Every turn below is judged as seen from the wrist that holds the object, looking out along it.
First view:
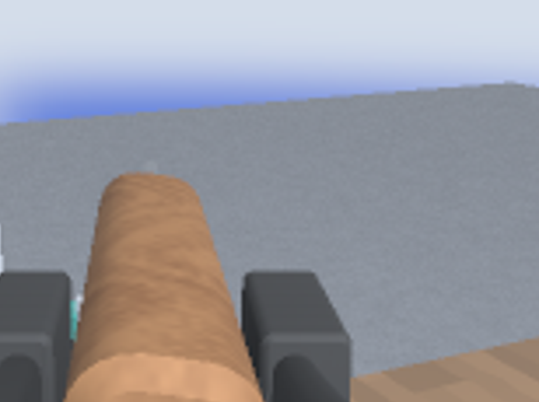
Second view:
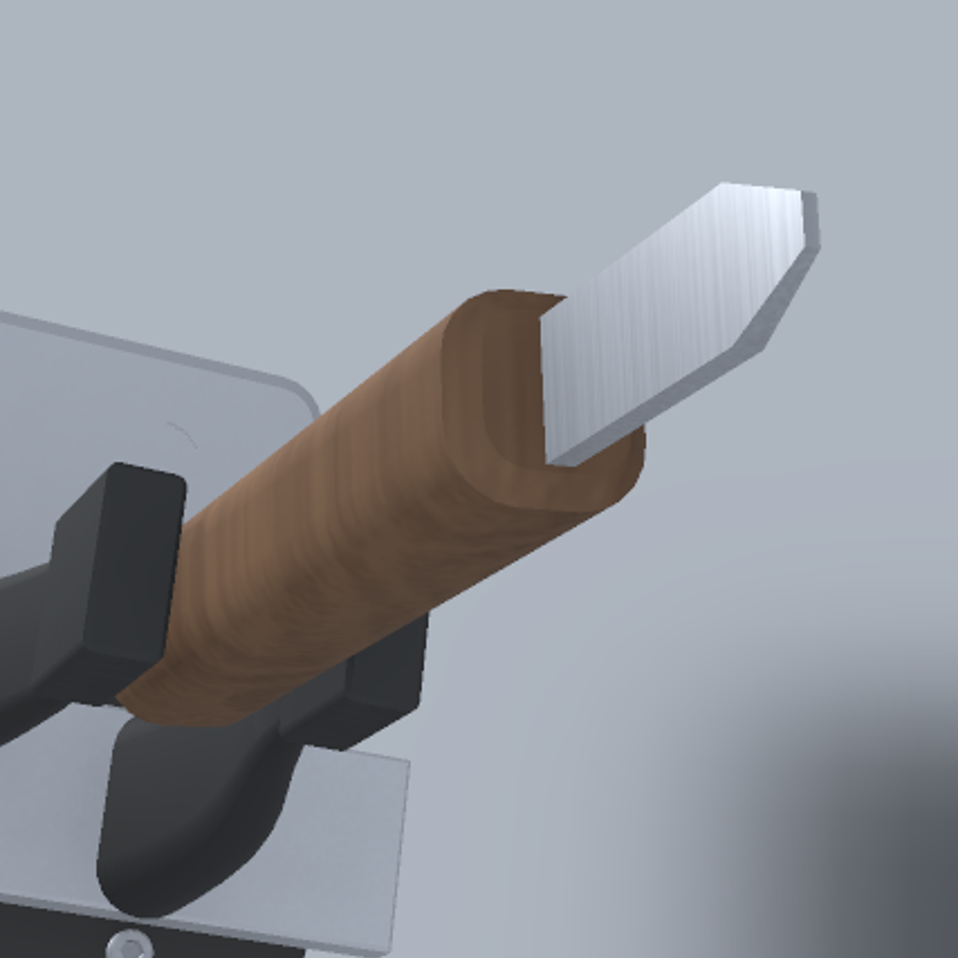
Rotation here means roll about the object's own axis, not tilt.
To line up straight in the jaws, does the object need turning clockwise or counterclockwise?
counterclockwise
